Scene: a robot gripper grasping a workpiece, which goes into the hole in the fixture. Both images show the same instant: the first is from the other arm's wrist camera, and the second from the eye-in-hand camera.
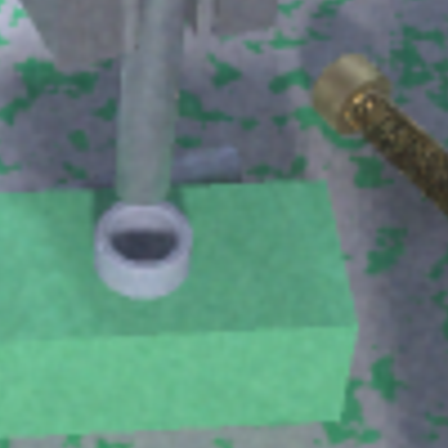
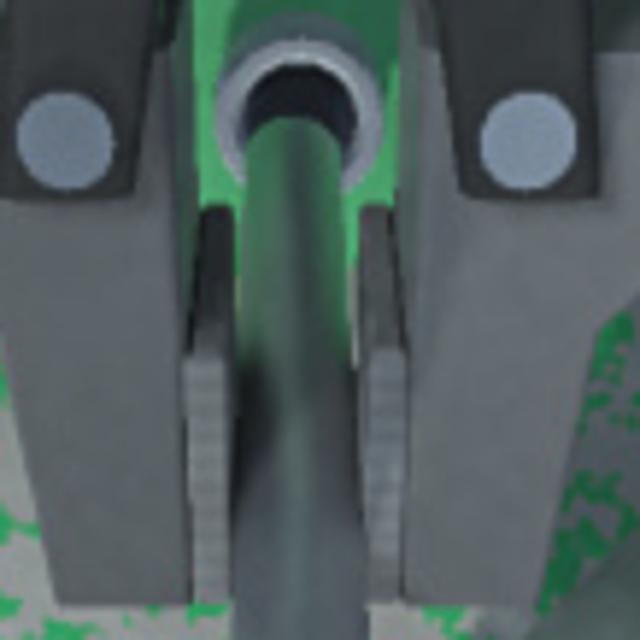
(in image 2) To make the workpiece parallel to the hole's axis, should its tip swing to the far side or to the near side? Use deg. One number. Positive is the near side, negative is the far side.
-2

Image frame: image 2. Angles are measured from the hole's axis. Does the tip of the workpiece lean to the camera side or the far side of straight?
It leans to the camera side, by 2°.

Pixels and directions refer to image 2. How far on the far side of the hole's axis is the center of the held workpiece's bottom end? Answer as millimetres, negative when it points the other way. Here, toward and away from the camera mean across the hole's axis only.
0

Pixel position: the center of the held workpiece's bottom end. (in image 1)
[142, 185]

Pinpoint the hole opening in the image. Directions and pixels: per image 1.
[144, 232]

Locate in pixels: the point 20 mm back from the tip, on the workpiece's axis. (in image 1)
[150, 84]

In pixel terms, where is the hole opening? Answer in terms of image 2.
[299, 123]

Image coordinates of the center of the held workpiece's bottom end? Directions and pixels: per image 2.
[292, 164]

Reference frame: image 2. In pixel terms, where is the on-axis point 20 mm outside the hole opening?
[300, 221]

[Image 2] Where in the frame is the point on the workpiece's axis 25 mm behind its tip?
[294, 317]

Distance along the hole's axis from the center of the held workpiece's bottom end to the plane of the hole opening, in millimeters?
10 mm

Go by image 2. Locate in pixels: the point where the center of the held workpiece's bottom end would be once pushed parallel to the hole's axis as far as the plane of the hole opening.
[292, 120]

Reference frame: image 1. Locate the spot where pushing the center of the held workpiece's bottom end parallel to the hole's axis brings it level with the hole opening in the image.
[139, 232]

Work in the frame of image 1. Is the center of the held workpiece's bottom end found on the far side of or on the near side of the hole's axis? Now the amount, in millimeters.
0 mm
